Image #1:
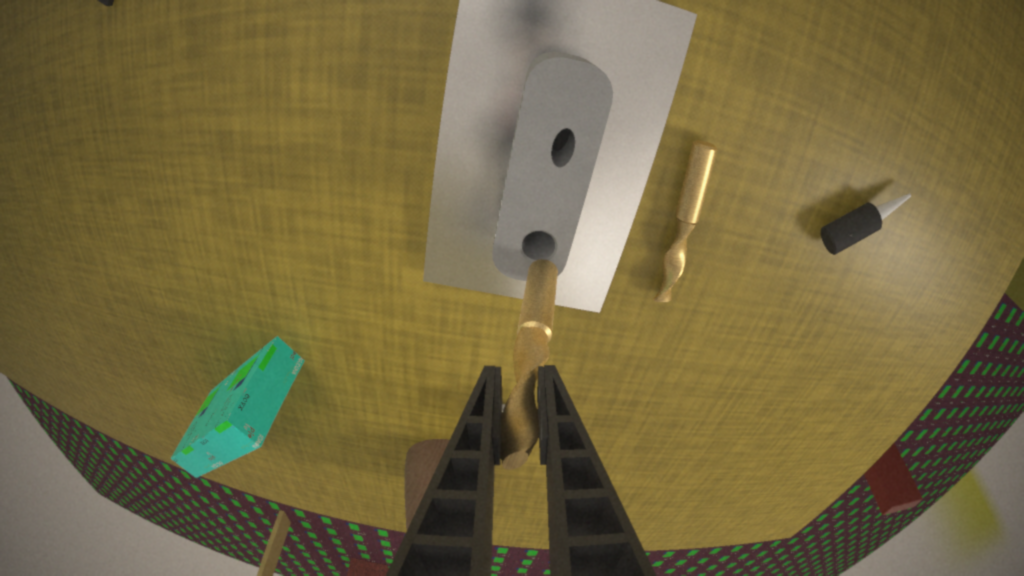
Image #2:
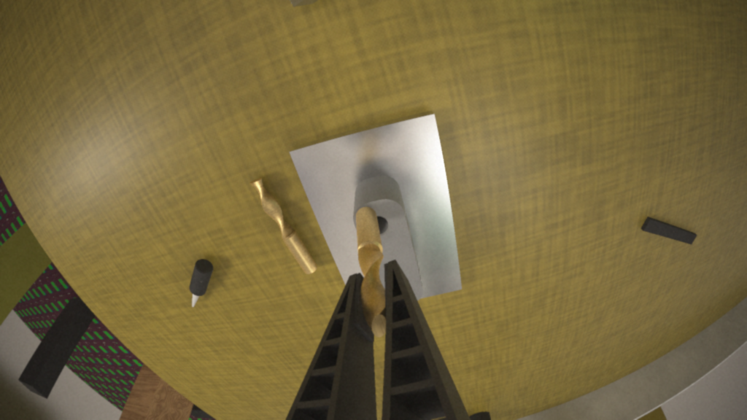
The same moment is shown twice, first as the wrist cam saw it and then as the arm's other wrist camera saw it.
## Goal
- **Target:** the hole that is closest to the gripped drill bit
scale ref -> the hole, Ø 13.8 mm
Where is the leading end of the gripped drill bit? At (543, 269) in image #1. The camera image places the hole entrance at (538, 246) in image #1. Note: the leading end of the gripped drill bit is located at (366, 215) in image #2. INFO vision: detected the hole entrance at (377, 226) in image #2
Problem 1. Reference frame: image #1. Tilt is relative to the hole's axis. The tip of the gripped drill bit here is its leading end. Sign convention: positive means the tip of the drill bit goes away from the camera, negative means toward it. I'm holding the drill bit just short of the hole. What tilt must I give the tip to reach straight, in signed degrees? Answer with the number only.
3
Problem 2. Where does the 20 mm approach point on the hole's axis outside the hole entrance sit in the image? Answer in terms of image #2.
(378, 246)
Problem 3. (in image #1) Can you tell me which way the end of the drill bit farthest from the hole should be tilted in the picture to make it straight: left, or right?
Right
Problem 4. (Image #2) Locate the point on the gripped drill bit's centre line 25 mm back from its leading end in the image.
(368, 236)
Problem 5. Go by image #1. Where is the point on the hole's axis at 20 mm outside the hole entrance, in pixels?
(539, 273)
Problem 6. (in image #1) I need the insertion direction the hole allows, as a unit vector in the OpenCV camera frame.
[0.04, -0.57, 0.82]
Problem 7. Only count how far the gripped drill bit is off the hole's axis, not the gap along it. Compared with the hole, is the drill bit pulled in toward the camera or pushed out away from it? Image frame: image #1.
Pushed out
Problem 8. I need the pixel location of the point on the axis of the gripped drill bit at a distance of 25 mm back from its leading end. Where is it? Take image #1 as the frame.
(538, 308)
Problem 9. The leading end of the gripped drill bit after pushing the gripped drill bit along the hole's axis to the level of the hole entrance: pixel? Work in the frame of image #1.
(543, 268)
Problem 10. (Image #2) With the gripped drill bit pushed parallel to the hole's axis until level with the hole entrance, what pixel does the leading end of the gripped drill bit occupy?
(366, 214)
